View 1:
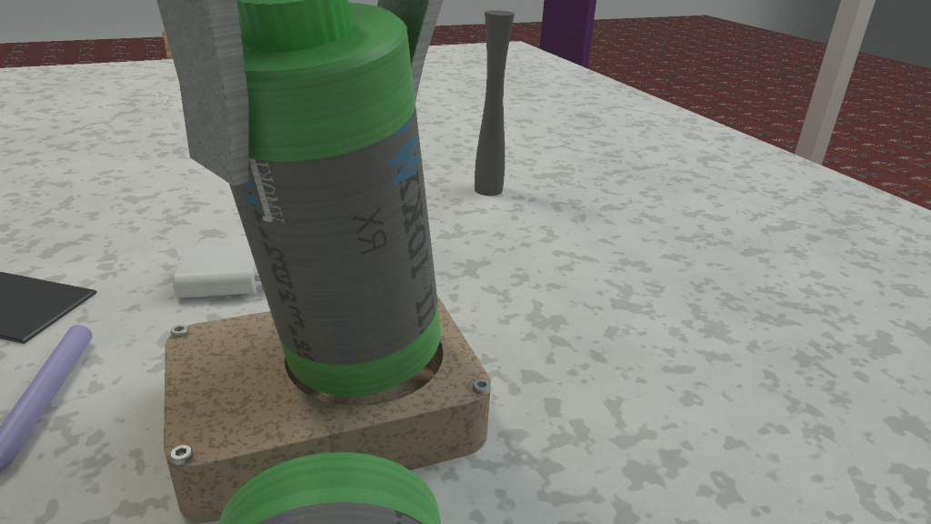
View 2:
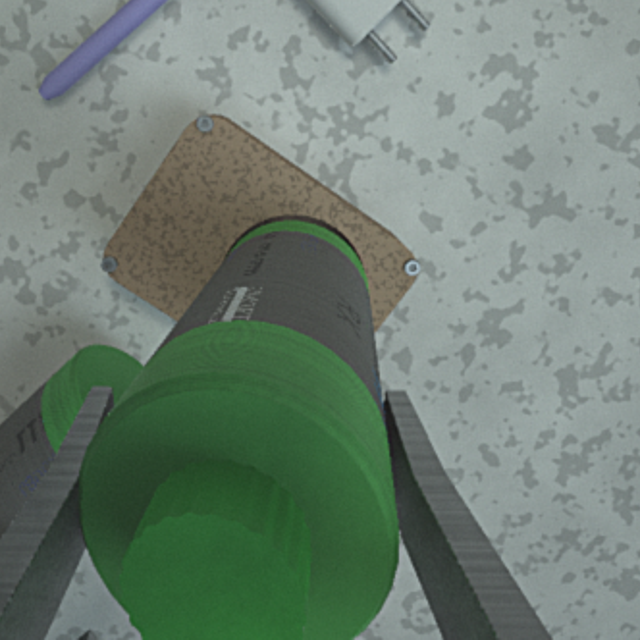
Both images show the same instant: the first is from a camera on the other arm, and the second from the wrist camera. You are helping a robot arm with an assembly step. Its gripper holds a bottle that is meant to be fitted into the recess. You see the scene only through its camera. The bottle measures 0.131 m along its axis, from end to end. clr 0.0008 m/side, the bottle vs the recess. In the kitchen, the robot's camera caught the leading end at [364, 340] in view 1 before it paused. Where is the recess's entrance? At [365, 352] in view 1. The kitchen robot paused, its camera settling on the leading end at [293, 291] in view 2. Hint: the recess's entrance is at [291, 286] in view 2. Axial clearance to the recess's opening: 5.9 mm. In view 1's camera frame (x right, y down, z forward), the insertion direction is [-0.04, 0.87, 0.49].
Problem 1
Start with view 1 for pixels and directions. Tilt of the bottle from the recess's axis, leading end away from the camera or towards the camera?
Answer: away
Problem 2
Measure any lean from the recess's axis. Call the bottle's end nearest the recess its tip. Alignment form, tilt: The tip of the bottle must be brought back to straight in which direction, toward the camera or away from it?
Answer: The tip must be brought back 7° toward the camera.
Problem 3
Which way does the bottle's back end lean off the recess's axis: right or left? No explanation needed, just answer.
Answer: left
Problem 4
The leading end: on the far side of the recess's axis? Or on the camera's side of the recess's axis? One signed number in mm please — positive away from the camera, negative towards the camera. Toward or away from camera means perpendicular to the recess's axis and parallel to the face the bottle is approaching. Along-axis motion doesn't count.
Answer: 0.1
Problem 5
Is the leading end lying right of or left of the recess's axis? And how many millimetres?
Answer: 0.0 mm
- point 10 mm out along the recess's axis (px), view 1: [364, 331]
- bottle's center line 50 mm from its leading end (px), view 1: [342, 235]
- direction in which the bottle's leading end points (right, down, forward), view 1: [0.06, 0.79, 0.61]
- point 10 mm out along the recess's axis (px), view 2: [293, 295]
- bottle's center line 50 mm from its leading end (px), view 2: [277, 351]
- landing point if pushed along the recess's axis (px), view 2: [292, 286]
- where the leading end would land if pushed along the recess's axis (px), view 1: [365, 352]
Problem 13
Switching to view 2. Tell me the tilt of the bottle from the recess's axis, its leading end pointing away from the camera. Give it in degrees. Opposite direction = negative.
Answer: 2
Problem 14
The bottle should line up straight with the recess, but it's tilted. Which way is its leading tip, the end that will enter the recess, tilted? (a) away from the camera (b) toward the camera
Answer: a
